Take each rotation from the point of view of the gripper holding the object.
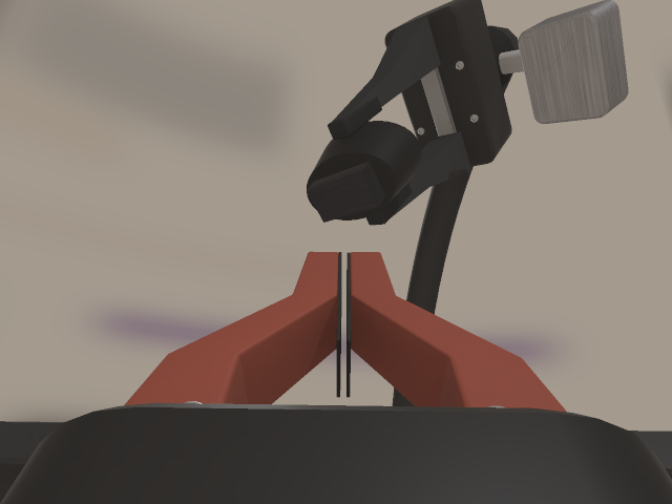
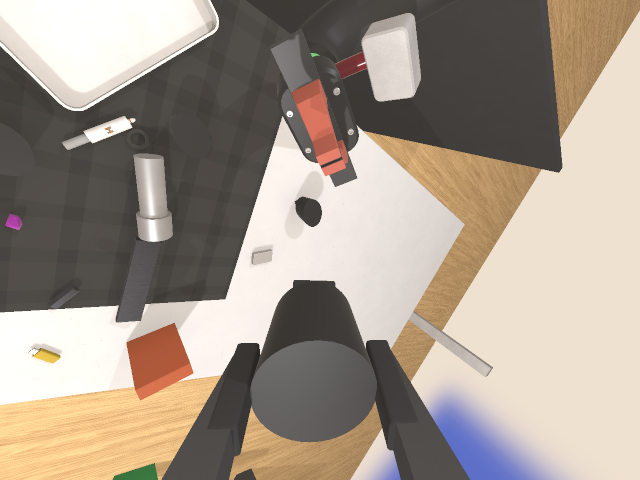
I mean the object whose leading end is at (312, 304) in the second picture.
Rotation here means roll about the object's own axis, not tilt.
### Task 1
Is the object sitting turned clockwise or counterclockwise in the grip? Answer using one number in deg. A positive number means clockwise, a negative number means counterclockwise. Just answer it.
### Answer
+3
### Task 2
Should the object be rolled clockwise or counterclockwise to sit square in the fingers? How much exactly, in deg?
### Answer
3 degrees counterclockwise
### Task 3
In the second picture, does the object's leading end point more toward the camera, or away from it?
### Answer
Away
